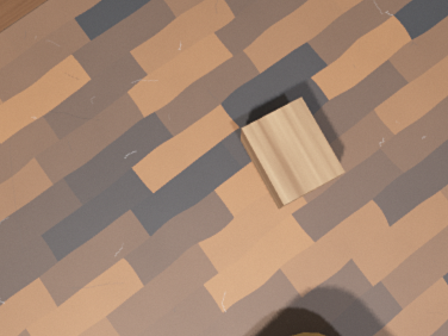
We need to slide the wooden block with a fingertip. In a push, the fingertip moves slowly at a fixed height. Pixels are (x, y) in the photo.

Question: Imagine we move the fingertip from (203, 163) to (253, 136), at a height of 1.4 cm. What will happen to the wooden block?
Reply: It slides, and turns clockwise by about 30° (seen from above).

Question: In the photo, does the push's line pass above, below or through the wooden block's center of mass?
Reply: Above it

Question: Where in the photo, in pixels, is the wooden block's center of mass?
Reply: (289, 155)

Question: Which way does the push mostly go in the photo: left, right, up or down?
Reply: right
